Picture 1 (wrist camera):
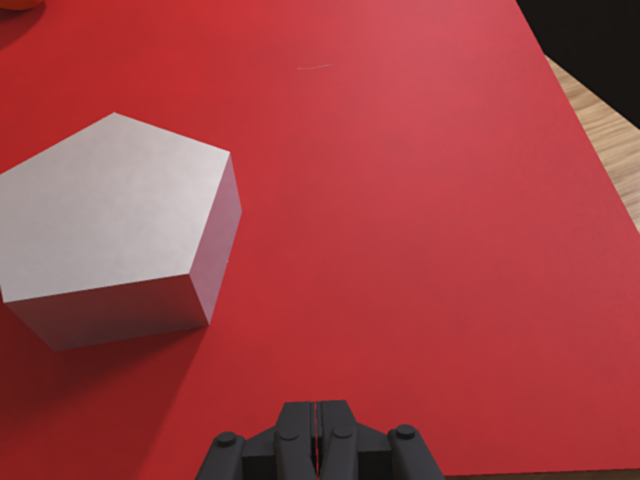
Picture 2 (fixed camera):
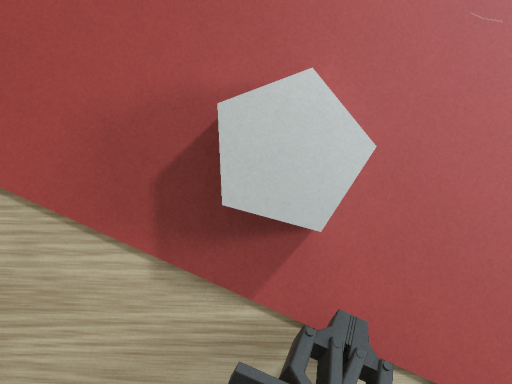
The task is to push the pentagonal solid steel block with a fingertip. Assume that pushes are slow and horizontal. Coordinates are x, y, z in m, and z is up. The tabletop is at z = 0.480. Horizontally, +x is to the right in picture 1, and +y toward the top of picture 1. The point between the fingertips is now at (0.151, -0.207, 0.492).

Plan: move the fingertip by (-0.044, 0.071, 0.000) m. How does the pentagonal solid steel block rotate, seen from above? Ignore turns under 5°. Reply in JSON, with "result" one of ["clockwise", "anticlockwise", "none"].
{"result": "anticlockwise"}

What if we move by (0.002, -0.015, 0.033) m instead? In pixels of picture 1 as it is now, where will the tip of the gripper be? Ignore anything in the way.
(324, 448)

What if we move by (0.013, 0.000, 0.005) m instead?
(363, 417)
